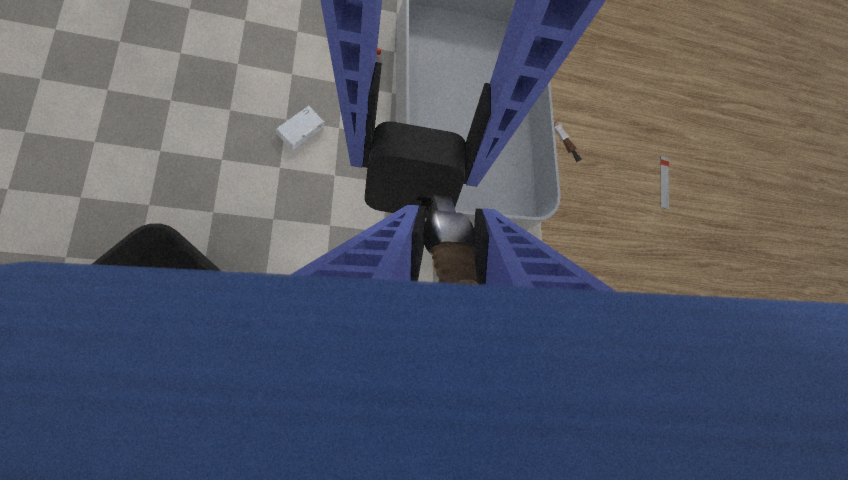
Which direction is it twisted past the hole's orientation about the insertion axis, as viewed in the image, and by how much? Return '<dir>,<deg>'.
clockwise,12

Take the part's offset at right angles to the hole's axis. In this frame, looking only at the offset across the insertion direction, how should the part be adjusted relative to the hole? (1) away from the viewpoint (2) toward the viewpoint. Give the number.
1

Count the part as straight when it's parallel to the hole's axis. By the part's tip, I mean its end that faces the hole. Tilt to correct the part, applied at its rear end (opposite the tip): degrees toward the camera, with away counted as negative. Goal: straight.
-2°

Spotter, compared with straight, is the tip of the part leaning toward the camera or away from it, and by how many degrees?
Away from the camera, 2°

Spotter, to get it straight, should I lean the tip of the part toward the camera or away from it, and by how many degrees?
Toward the camera, 2°

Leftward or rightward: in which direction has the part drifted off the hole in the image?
Rightward

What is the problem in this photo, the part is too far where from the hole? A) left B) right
B

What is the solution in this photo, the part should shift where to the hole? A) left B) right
A

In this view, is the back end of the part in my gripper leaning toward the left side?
No

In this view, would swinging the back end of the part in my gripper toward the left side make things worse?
No
